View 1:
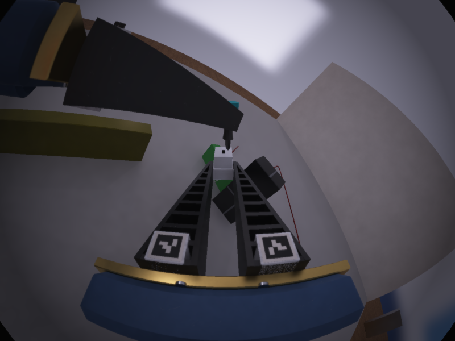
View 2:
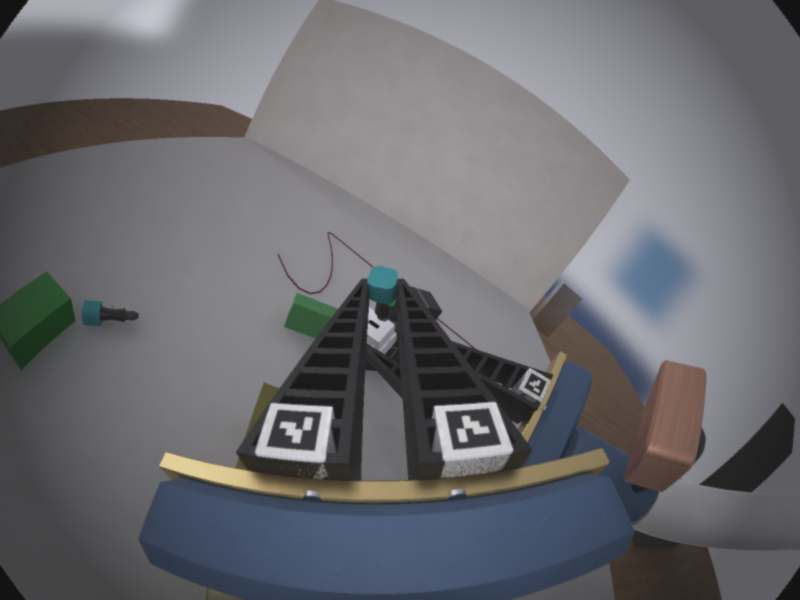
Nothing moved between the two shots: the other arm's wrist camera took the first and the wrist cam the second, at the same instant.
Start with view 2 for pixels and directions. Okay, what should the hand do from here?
Turn the grasped part 24.1° clockwise, as seen from its tail end. Shift the grasped part 6 mm left. Then push it straight in.
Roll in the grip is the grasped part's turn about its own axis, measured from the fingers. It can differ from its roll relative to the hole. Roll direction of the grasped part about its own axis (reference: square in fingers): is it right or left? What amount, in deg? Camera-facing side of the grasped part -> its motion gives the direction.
left, 14.5°
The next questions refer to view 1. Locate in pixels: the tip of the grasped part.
x=227, y=149
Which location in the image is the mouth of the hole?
x=223, y=151
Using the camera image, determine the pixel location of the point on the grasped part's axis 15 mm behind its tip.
x=228, y=134
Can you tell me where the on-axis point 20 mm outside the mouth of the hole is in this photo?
x=223, y=132
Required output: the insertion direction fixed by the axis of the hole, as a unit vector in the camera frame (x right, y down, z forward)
[-0.03, 0.85, 0.52]
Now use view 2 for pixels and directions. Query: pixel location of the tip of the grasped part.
x=382, y=320
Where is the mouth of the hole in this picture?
x=373, y=324
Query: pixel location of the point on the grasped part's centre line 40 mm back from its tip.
x=382, y=281
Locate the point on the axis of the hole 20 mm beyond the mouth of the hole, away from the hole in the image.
x=373, y=307
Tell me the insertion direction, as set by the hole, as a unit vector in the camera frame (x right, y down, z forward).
[-0.05, 0.57, 0.82]
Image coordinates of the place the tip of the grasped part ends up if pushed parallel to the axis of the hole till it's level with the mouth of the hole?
x=382, y=323
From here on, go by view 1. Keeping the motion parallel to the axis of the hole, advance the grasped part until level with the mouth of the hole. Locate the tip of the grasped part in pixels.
x=227, y=153
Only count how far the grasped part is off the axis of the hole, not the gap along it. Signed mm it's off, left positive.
-4 mm
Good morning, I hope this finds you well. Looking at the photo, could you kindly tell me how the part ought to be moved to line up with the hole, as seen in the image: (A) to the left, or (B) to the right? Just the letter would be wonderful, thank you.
A
